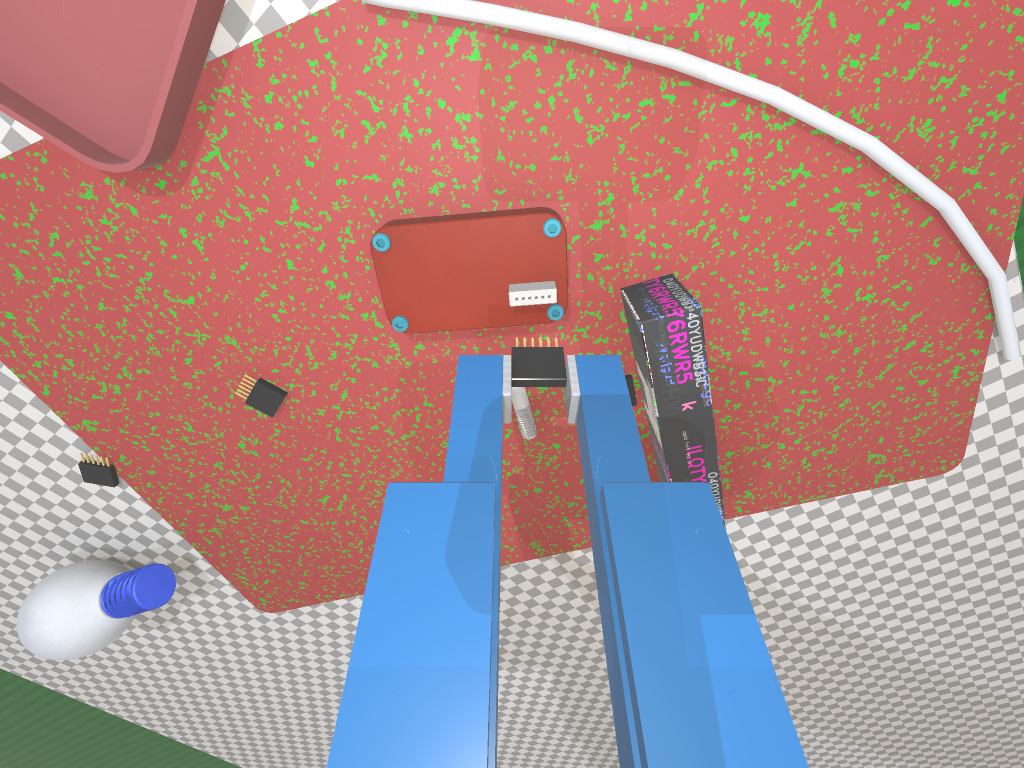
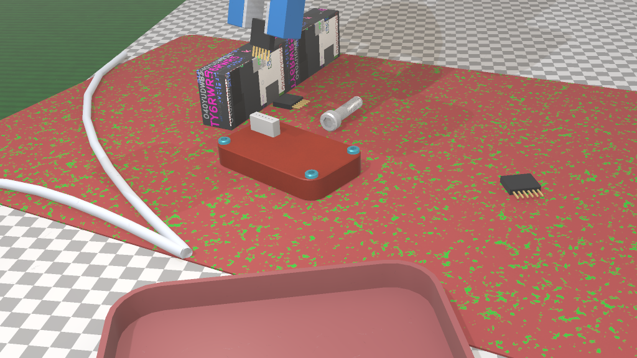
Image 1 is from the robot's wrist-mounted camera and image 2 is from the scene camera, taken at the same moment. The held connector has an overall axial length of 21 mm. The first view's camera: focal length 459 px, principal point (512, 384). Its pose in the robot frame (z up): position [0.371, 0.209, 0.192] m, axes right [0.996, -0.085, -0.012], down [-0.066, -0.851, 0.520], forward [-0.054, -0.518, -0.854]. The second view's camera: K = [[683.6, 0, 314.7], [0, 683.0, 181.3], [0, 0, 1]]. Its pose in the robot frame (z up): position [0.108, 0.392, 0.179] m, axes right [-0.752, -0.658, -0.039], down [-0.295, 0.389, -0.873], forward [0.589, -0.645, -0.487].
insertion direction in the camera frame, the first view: [0.01, -0.52, 0.85]

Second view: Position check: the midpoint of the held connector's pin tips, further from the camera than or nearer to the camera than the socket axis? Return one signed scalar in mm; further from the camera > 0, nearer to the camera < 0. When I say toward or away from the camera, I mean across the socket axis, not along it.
0.6
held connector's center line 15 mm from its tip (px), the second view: (263, 31)
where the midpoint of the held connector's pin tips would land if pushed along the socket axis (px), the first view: (533, 299)
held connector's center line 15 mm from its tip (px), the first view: (538, 370)
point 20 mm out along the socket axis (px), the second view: (261, 83)

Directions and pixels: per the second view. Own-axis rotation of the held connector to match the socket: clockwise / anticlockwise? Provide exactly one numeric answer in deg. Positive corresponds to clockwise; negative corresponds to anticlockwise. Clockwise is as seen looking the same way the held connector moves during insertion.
-5.0
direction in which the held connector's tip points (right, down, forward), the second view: [-0.13, 0.94, 0.32]
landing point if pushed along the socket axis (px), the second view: (265, 116)
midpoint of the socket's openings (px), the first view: (533, 298)

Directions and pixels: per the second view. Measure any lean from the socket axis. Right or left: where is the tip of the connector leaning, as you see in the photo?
left

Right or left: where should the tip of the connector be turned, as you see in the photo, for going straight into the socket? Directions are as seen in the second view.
right
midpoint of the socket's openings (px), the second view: (264, 116)
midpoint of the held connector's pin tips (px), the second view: (260, 58)

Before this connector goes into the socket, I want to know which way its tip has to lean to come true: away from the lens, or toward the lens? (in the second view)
Away from the lens

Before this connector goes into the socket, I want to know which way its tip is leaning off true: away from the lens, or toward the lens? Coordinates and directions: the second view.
Toward the lens
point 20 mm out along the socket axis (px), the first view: (534, 318)
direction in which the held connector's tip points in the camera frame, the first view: [0.00, -0.71, 0.70]
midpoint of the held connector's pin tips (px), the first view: (536, 338)
